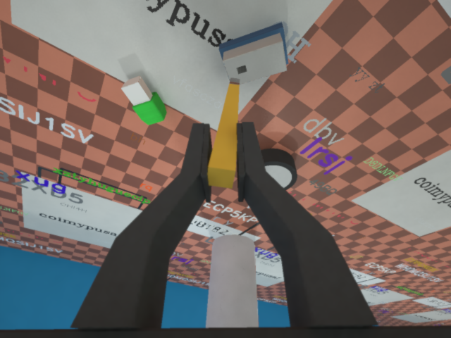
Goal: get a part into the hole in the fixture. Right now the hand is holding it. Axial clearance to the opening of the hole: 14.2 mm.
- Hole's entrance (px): [241, 69]
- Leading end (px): [235, 79]
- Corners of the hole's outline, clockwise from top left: [236, 67], [245, 64], [247, 71], [238, 74]
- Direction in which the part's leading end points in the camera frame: [0.09, -0.69, 0.72]
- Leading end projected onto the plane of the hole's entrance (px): [235, 67]
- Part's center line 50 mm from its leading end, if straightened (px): [233, 143]

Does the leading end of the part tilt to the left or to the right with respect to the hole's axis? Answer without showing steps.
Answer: Right

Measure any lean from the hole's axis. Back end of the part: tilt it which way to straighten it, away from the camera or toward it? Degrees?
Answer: Away from the camera, 5°

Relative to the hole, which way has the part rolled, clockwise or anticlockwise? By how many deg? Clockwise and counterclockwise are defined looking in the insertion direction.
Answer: Hard to tell from this view: probably between 31° clockwise and 3° clockwise. I'd look again from closer, or from another side.

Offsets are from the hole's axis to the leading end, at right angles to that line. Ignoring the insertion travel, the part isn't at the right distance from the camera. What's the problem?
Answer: It's too close to the camera.

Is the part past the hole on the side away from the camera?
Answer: No

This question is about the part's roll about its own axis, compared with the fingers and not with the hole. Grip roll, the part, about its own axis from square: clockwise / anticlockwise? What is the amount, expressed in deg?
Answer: Hard to tell from this view: somewhere between 23° clockwise and 4° anticlockwise. A closer look or another angle would help.
